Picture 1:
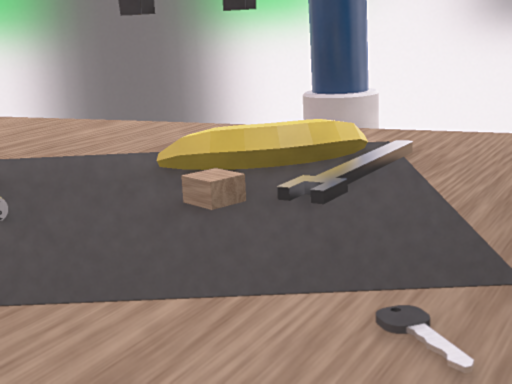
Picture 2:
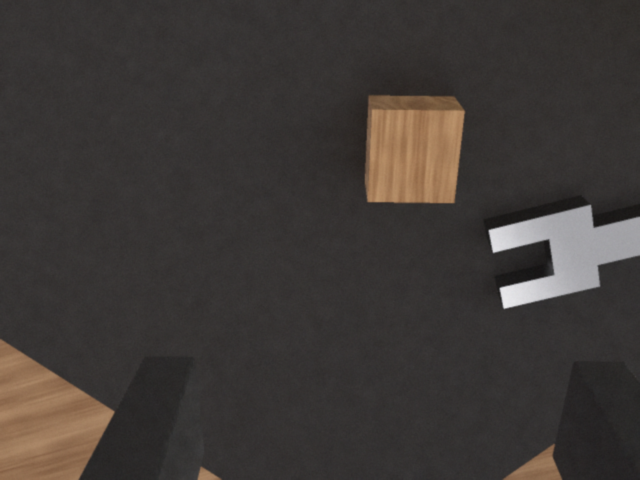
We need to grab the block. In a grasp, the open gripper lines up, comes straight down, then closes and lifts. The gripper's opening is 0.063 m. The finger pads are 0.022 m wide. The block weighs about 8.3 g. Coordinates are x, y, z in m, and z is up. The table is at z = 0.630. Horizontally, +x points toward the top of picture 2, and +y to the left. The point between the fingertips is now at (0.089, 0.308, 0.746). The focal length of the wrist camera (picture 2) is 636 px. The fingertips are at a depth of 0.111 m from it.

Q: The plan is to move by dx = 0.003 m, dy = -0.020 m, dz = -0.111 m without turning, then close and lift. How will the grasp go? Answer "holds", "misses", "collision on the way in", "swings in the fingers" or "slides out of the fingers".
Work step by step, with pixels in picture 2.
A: Open fingertips: (320, 171) and (512, 173)
Their height above the table: 0.005 m
Way in: clear.
The fingers overlap it by 0.012 m from their tips.
Width at the pads: 0.027 m
Once gripped, the pads press on it head-on.
Weight: about 8.3 g
Center of mass: (411, 148), 0.009 m horizontally from the middle of where it's gripped
The pads can hold that.
Answer: holds
